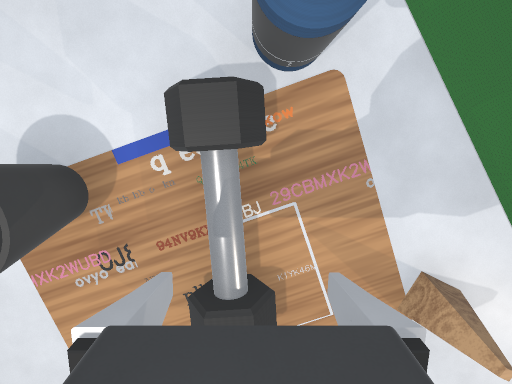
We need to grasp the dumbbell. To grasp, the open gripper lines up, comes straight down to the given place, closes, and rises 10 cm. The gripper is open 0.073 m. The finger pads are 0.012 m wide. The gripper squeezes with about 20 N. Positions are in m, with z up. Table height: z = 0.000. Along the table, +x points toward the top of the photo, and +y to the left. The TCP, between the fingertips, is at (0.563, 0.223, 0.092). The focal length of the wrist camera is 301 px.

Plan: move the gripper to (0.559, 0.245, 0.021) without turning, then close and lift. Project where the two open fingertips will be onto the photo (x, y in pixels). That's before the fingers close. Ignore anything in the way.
(167, 238) and (271, 239)

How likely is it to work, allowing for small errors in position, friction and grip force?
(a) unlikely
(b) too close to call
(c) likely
b
